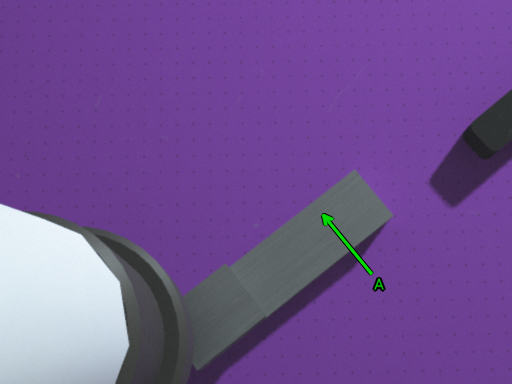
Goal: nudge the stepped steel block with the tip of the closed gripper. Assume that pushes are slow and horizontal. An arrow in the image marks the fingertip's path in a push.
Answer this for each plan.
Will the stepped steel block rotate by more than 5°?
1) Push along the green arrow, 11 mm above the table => Yes.
